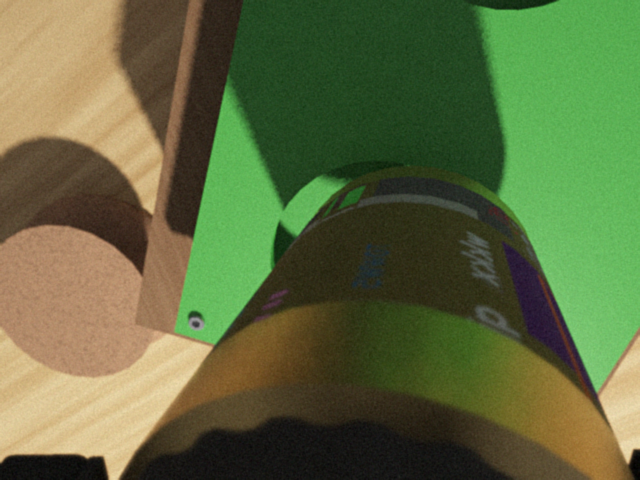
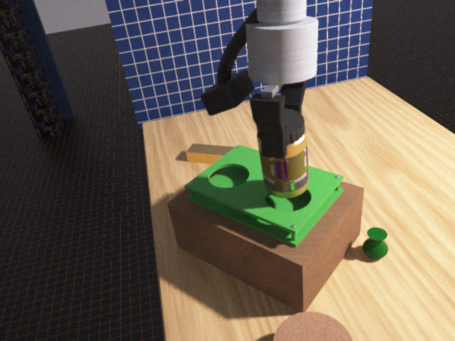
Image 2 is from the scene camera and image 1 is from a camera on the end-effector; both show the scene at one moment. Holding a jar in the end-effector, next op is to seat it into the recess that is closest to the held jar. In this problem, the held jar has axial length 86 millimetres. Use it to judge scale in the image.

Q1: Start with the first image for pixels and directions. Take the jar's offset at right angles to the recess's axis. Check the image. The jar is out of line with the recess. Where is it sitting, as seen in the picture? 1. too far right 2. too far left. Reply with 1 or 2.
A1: 1
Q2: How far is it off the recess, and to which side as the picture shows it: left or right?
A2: 8 mm to the right
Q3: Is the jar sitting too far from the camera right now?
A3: No
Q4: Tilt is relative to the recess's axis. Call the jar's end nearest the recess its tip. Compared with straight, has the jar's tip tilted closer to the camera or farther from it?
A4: Farther from the camera.
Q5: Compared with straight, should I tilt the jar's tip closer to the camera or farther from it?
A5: Closer to the camera.
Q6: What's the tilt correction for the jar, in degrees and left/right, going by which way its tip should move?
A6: 8° left
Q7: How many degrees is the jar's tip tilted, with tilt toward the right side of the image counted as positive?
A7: 8°
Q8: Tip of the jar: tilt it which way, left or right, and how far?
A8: 8° to the left
